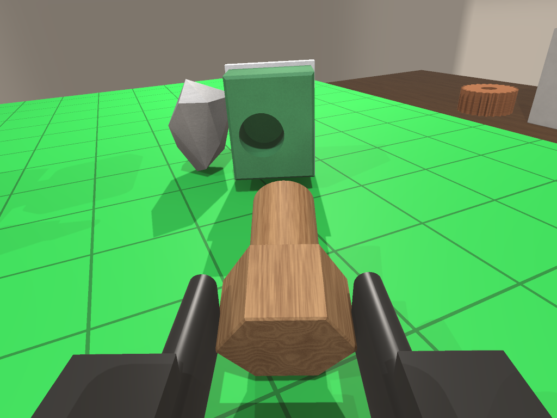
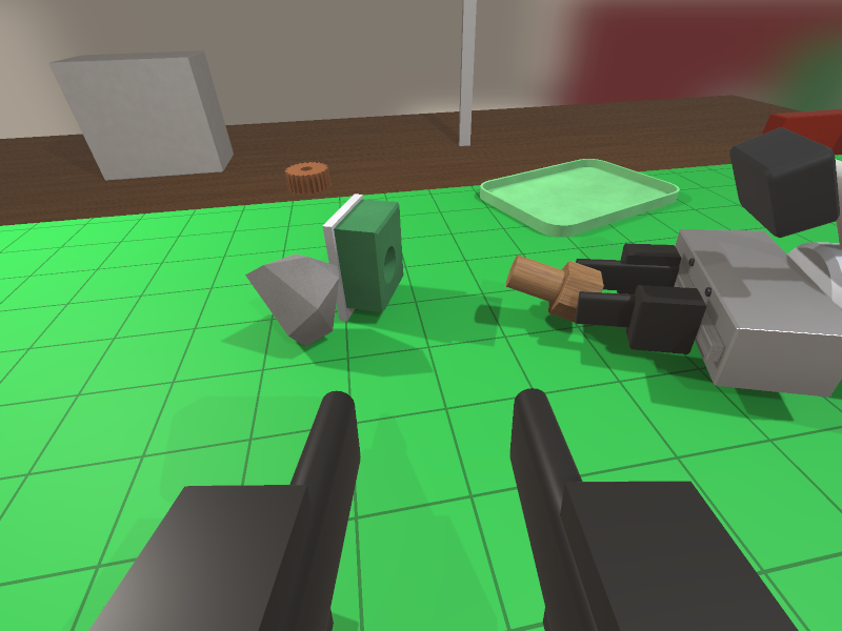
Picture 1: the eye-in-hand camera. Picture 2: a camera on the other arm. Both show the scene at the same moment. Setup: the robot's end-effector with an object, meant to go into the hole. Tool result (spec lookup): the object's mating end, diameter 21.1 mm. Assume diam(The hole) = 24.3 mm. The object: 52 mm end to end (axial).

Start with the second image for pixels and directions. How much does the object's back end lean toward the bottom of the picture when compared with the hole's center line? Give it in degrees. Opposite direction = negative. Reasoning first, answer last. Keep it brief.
Tip at x=511, y=270
30 mm back along its center line: x=557, y=286
If it were straight, that would be at x=560, y=276
The difference has a component of 10.9 px toward the bottom of the picture
At about 1.62 px/mm, that's 10.9 / 1.62 = 6.7 mm
Its back end leans asin(6.7 / 30) = 13° that way, so its tip points toward the top of the picture
Final answer: 13
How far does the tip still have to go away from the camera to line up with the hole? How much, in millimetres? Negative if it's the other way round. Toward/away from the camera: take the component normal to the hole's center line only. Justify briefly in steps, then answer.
The second image: tip at x=511, y=270, hole at x=389, y=265
The first image: tip at x=283, y=204, hole at x=261, y=135
Let g be the gap along the axis, d the offset away from the second image's camera, and s the offset downward in the second image
s ≈ -4.8 mm
In the second image it looks 76.2 mm out along the axis: 0.96 g + 0.3 d = 76.2
In the first image it looks 11.1 mm across the axis (right is positive): 0.95 d - 0.32 s = 11.1
Solving: g = 76.2 mm, d = 10.1 mm
Final answer: -10.1
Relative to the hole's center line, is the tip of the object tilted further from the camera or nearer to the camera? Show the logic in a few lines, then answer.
If it were straight, the object would be seen about 89° from end-on
It's seen about 96° from end-on
Its back end leans 96 - 89 = 7° further from the camera, so its tip points nearer to the camera
Final answer: nearer
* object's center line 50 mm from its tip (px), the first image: x=286, y=343
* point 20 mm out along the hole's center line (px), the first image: x=259, y=148
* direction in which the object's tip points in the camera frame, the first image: [0.00, -0.69, 0.72]
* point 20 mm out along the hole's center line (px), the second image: x=420, y=268
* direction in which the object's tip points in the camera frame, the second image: [-0.94, -0.33, 0.04]
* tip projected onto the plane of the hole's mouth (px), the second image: x=395, y=258
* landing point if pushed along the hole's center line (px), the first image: x=282, y=137
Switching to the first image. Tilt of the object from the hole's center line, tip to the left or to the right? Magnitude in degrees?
left, 1 deg
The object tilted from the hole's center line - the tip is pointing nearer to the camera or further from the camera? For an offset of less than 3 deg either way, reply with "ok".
nearer
